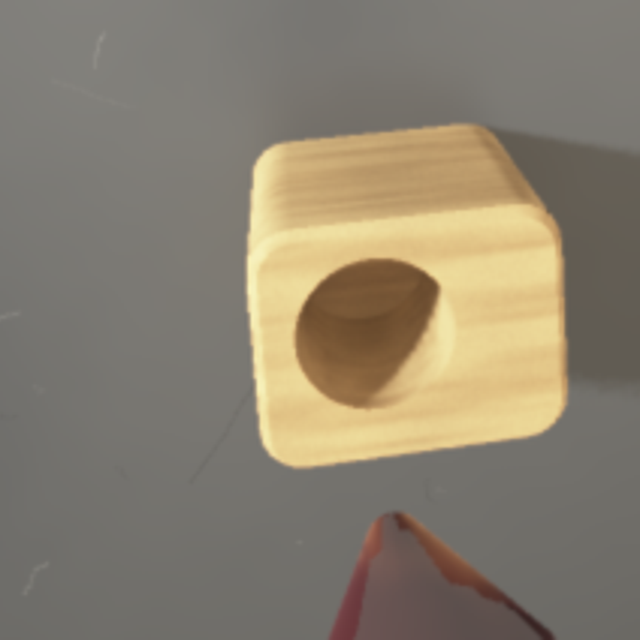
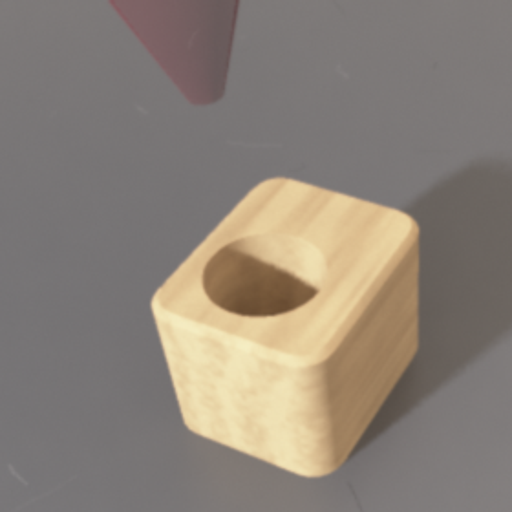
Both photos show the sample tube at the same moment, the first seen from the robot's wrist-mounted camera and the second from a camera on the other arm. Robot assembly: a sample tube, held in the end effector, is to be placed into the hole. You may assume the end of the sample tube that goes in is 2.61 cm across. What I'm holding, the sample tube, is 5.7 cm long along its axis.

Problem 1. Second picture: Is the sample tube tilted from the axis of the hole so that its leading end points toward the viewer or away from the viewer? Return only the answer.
toward

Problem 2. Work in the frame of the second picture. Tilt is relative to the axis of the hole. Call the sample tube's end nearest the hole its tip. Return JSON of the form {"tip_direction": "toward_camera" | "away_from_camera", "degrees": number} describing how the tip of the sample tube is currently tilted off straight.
{"tip_direction": "toward_camera", "degrees": 6.6}

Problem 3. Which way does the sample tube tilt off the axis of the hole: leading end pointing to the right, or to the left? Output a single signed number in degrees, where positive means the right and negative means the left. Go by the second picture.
4.5

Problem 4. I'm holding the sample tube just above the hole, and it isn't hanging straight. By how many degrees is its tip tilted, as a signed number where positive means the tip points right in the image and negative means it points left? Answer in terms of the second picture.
4.5°

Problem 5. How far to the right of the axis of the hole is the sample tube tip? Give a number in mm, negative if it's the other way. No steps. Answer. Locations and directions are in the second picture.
-5.6
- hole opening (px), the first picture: (375, 334)
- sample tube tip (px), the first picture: (394, 540)
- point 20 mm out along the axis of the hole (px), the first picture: (393, 423)
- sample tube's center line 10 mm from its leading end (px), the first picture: (411, 616)
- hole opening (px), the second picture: (264, 273)
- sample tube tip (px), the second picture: (206, 96)
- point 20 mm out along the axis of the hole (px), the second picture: (253, 198)
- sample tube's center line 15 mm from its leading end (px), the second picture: (184, 14)
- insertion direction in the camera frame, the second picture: [0.04, 0.63, 0.78]
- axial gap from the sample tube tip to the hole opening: 43.1 mm
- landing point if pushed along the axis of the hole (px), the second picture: (238, 275)
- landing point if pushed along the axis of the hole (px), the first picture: (356, 310)

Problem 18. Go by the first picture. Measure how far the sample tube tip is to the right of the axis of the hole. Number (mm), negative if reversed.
-2.5

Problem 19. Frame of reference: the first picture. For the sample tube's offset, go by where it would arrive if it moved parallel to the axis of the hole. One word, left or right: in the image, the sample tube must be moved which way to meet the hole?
right

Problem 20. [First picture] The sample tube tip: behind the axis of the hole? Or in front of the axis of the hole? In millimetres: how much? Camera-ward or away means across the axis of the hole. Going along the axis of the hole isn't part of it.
in front, 5.0 mm

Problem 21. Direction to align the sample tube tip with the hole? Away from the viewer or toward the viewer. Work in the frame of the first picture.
away
